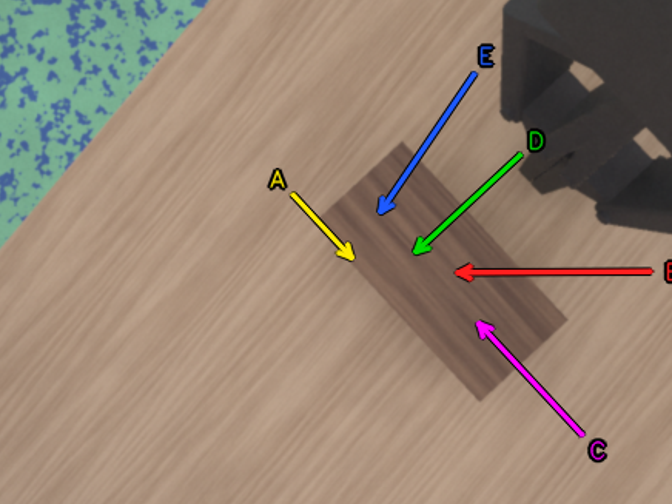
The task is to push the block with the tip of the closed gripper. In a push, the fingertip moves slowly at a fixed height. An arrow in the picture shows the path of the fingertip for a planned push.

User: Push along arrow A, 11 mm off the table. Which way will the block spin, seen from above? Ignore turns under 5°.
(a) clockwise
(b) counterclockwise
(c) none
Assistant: b
